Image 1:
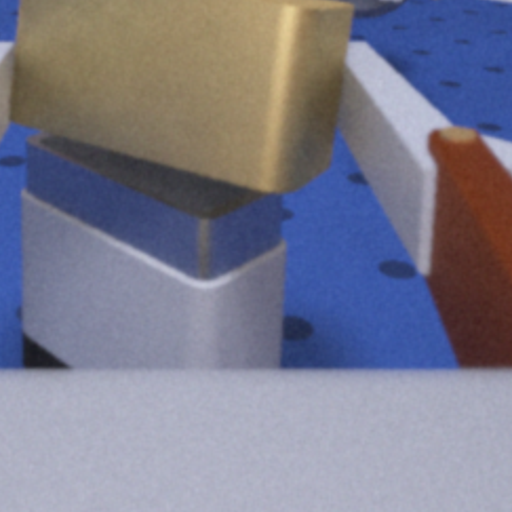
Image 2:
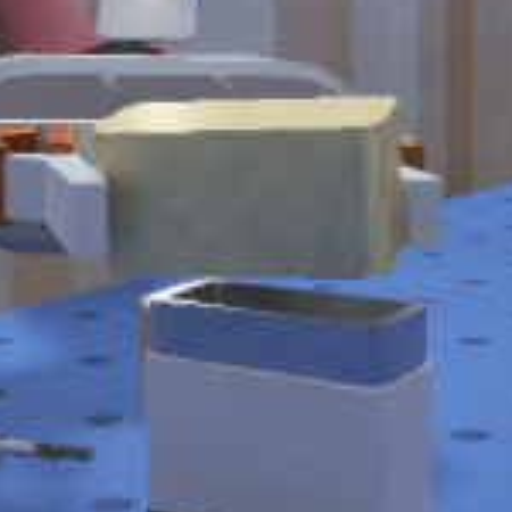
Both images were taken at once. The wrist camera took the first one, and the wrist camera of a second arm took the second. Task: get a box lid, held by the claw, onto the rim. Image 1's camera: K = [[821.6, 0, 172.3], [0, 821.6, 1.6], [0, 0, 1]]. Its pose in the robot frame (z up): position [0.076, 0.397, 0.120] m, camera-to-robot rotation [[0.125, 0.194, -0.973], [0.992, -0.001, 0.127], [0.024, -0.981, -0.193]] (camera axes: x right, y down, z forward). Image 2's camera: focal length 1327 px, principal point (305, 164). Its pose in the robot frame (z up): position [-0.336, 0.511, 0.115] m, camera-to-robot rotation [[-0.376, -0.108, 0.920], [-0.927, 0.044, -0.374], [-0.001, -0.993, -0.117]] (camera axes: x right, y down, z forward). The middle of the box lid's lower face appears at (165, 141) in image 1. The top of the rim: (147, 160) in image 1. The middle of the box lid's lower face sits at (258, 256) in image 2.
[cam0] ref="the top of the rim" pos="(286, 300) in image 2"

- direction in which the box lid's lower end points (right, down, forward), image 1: [-0.12, 0.99, 0.09]
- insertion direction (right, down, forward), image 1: [-0.02, 0.98, 0.19]
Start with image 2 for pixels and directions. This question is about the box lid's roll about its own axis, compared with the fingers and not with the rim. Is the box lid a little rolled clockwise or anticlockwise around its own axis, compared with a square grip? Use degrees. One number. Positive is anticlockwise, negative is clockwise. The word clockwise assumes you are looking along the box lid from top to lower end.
-27.3
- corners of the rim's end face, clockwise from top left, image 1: (19, 138), (103, 114), (291, 184), (207, 223)
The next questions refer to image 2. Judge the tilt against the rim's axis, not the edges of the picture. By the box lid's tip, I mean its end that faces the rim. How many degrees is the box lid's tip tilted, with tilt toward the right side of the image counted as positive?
4.2°
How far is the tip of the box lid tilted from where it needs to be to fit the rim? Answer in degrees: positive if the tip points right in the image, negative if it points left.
+4.2°
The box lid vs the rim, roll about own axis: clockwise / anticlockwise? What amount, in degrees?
anticlockwise, 16.5 deg
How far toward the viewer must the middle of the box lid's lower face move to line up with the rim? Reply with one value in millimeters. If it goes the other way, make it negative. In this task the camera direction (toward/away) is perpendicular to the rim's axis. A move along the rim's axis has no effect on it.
8.2
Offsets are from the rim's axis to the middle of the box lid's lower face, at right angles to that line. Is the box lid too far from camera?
Yes
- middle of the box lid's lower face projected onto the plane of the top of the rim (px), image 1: (164, 178)
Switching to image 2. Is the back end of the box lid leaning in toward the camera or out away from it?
toward
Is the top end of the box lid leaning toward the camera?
Yes
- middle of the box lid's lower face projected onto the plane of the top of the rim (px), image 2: (258, 292)
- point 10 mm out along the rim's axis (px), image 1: (148, 114)
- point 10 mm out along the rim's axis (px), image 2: (286, 253)
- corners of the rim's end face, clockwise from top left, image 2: (142, 297), (207, 277), (433, 303), (380, 328)
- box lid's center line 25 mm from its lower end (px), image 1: (181, 14)
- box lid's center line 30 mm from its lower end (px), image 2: (246, 119)
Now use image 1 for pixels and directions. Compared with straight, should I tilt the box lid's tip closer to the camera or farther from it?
Farther from the camera.
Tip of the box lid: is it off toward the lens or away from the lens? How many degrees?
Toward the lens, 5.8°
